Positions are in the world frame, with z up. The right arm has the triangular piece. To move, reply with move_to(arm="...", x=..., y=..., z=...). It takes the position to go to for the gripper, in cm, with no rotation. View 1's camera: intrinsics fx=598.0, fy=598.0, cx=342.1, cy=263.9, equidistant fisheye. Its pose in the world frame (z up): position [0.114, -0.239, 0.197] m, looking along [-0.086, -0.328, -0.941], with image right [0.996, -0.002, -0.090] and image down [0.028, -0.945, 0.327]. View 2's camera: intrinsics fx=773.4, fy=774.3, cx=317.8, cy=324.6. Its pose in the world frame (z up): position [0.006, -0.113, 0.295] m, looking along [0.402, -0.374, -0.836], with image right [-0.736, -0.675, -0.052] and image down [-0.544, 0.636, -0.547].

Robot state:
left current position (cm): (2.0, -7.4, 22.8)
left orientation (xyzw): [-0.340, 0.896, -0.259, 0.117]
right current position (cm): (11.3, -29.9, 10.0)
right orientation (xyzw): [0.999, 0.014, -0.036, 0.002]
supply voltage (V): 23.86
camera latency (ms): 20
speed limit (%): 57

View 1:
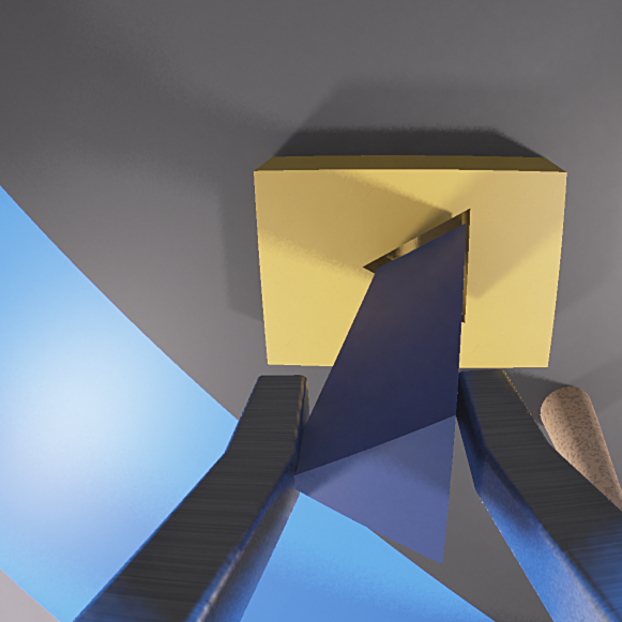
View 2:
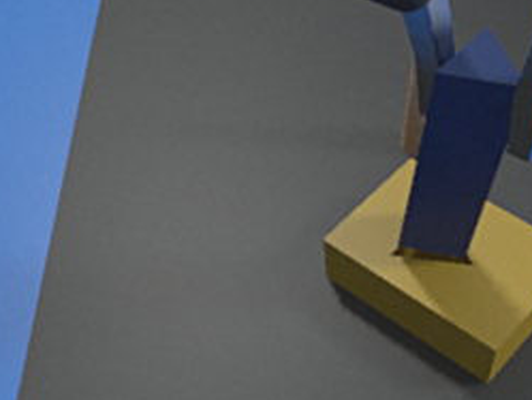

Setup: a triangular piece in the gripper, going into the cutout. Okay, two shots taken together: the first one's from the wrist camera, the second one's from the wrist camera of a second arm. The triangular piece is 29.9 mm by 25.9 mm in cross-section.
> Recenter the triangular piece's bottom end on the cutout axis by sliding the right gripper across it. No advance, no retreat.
move_to(arm="right", x=11.3, y=-29.9, z=10.0)
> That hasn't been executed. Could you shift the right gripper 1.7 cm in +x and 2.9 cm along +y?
move_to(arm="right", x=13.0, y=-27.0, z=10.0)
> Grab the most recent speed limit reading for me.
57%
